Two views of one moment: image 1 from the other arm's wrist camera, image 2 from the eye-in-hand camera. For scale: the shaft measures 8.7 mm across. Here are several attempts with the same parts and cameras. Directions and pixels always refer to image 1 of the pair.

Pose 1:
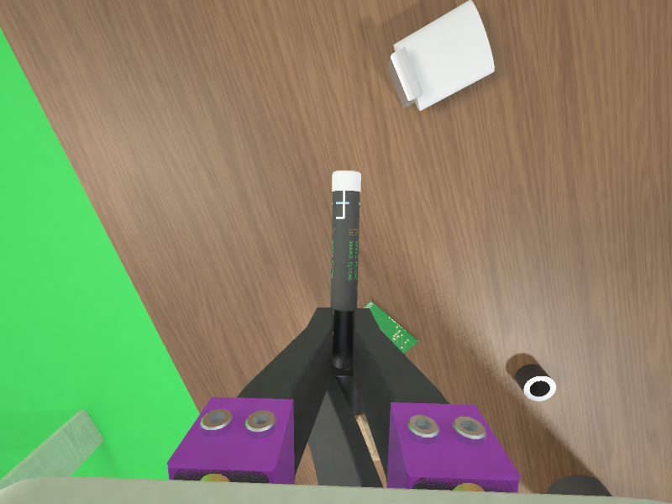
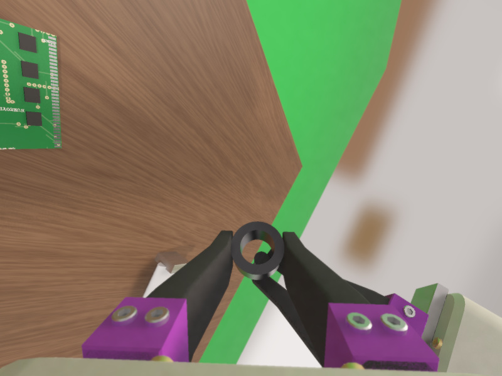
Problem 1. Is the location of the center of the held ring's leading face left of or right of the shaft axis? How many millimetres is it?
0 mm
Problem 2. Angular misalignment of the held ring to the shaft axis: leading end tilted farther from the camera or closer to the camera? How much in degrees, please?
0.0°
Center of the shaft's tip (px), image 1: (342, 363)
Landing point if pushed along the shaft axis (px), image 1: (341, 360)

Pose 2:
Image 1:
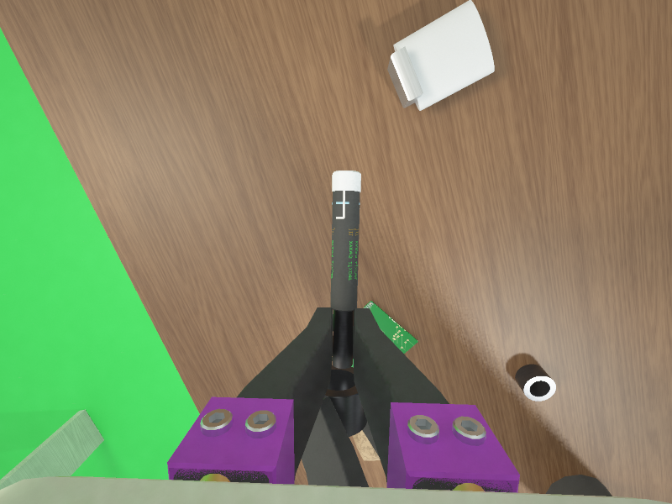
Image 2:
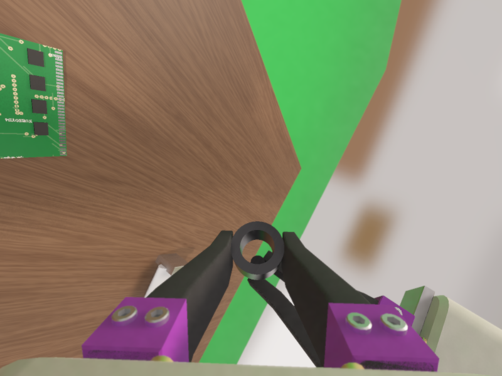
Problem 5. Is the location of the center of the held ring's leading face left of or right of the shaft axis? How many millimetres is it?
Left, 2 mm
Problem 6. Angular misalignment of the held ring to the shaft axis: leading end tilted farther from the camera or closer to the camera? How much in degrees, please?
Closer, 0.4°
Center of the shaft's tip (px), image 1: (342, 363)
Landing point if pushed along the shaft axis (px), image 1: (337, 361)

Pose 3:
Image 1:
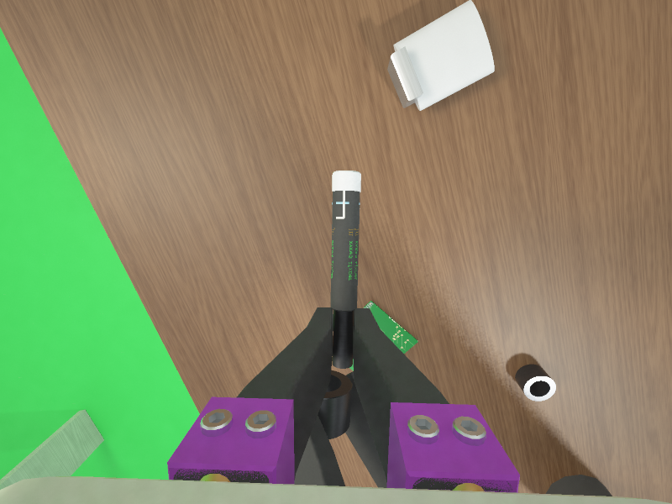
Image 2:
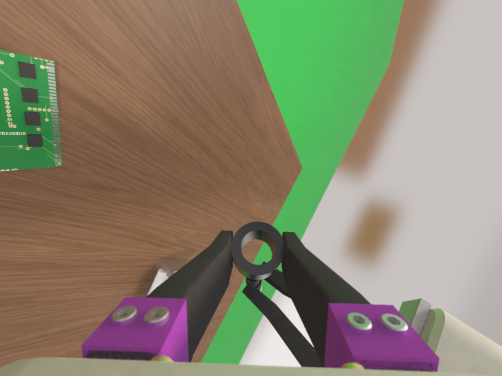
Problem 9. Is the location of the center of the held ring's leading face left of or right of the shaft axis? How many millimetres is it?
Left, 9 mm
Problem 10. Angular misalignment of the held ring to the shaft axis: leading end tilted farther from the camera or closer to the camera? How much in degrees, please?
Farther, 2.8°
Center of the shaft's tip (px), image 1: (342, 363)
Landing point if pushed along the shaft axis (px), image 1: (321, 359)

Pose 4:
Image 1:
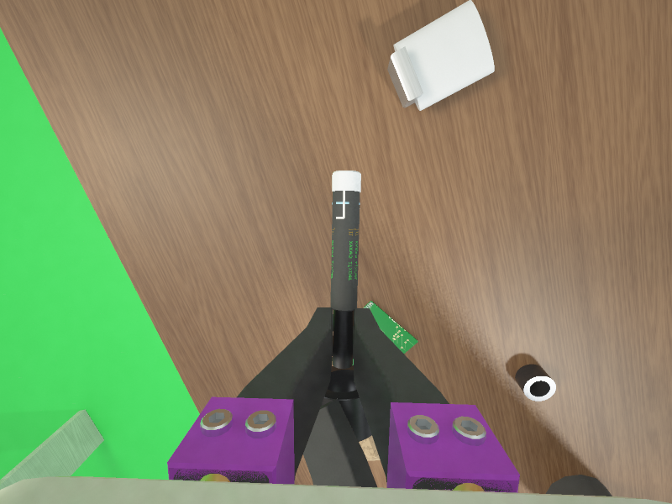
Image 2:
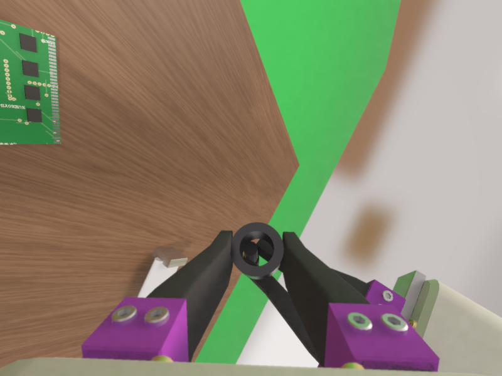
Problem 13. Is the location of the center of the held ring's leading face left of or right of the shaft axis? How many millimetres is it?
Right, 1 mm
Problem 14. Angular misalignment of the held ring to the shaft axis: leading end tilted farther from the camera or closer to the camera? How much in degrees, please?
Closer, 0.5°
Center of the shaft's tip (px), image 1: (342, 363)
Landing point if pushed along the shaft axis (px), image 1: (343, 371)
